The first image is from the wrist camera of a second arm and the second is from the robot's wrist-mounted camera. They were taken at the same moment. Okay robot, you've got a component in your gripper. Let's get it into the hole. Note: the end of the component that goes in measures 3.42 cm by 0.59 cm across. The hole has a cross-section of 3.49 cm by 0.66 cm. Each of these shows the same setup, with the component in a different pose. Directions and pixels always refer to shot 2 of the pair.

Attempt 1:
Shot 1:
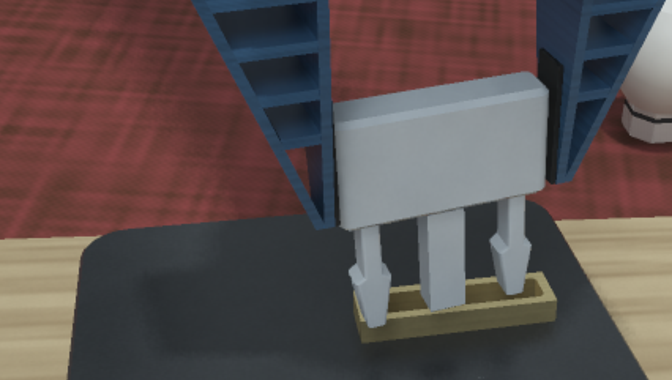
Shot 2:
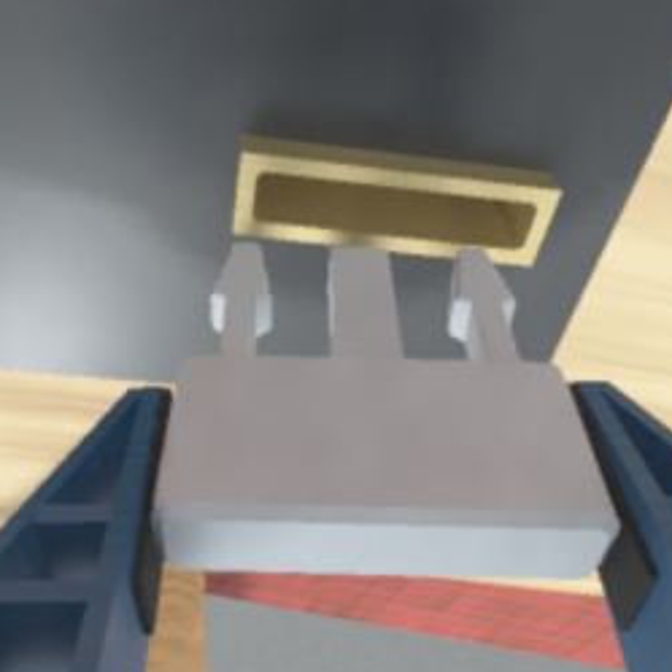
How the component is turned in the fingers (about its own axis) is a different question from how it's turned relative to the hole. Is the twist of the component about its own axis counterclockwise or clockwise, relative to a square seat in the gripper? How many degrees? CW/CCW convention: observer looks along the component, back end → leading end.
1 degree clockwise

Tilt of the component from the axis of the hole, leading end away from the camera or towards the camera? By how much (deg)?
1 degree towards
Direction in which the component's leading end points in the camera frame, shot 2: [0.03, -0.68, 0.73]
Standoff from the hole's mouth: 3 mm

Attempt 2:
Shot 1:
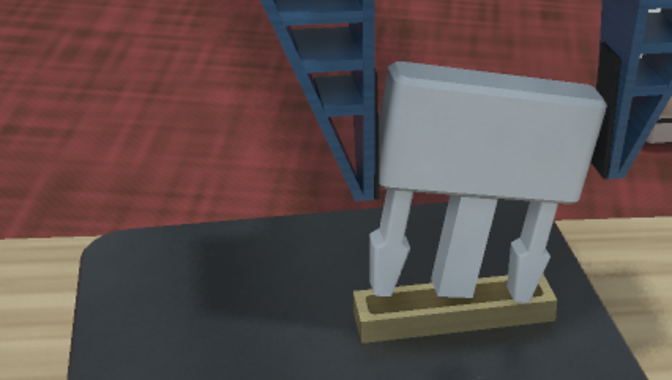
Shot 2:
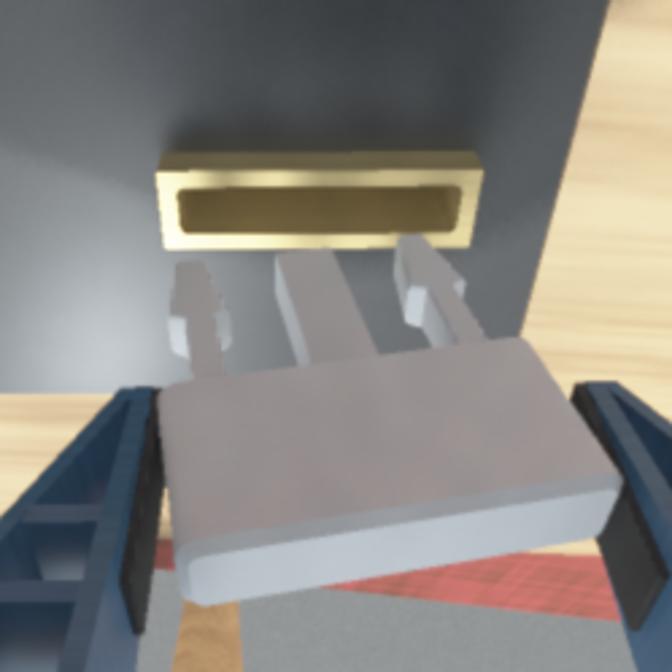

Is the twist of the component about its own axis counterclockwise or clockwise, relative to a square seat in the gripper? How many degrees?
0 degrees

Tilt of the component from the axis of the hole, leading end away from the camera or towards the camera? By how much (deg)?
1 degree towards
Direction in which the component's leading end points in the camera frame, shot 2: [-0.18, -0.67, 0.72]
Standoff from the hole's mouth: 5 mm

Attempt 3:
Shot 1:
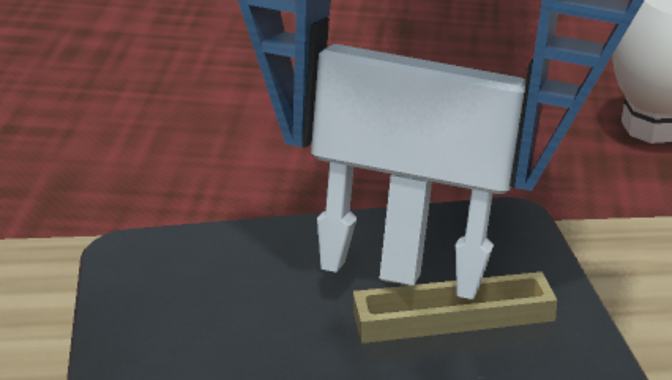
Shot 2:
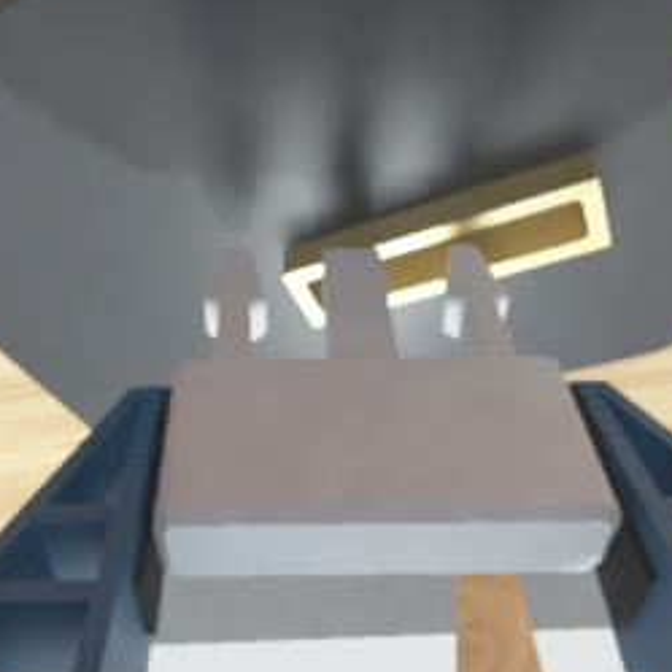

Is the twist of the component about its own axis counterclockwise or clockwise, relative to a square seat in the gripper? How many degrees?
0 degrees

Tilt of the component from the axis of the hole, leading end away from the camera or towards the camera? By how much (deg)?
10 degrees away
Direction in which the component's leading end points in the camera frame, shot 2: [0.00, -0.68, 0.73]
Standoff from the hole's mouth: 2 mm
